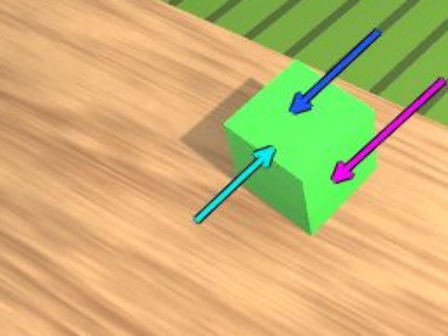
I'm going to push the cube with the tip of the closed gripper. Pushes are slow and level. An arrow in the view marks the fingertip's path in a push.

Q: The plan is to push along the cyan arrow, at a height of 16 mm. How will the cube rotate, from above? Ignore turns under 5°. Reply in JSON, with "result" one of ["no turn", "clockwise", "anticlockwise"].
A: {"result": "clockwise"}
